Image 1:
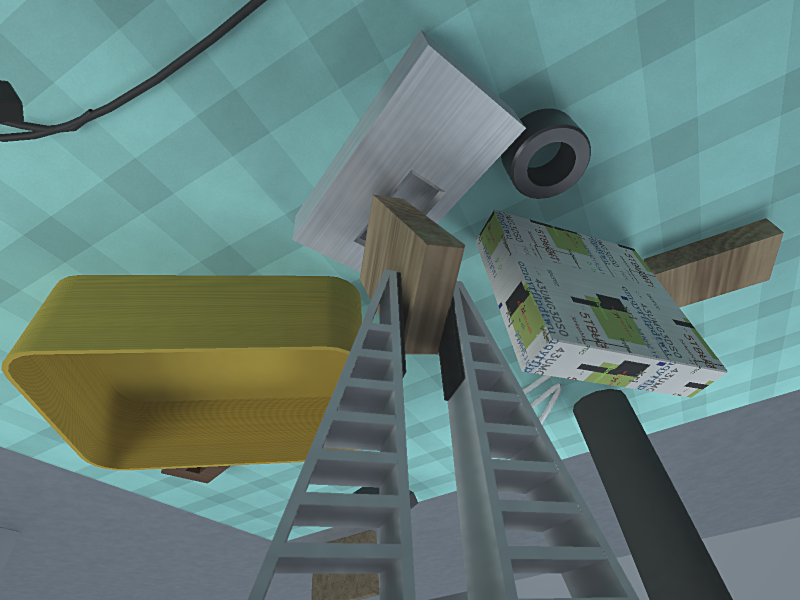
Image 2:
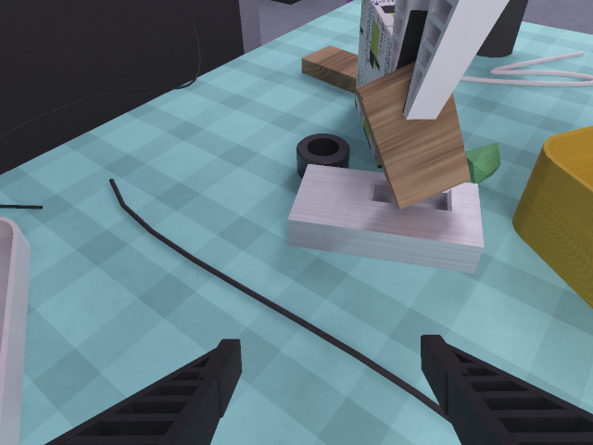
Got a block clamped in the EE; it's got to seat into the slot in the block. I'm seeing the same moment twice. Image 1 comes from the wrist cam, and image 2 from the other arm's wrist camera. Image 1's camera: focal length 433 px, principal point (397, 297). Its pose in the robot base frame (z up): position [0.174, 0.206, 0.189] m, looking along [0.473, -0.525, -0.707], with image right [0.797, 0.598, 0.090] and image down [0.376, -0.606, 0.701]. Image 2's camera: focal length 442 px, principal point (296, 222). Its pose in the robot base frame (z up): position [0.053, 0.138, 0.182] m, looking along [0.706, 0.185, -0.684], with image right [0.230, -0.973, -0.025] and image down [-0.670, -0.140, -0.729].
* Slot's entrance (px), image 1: (398, 217)
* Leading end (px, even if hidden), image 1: (380, 239)
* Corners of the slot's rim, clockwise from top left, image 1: (412, 175), (440, 193), (386, 254), (359, 240)
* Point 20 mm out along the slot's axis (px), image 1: (402, 244)
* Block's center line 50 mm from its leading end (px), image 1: (414, 280)
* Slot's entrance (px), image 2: (410, 194)
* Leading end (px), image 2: (430, 189)
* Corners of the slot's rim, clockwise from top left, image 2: (375, 181), (447, 190), (448, 208), (372, 198)
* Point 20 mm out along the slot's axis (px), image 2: (416, 165)
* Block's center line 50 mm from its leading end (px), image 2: (408, 110)
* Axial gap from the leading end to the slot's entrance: 9 mm
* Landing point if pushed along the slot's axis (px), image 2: (427, 201)
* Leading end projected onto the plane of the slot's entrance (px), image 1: (379, 228)
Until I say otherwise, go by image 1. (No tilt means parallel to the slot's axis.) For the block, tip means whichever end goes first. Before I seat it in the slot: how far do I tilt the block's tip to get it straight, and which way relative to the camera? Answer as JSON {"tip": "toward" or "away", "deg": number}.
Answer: {"tip": "toward", "deg": 18}
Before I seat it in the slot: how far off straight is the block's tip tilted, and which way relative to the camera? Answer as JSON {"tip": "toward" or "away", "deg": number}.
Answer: {"tip": "away", "deg": 18}
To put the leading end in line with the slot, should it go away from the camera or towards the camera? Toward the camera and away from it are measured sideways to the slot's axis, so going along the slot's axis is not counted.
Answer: Towards
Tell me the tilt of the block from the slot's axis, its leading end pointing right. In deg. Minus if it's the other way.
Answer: -13
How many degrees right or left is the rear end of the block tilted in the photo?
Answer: 13° right.
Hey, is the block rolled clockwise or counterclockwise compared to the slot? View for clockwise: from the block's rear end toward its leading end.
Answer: Counterclockwise
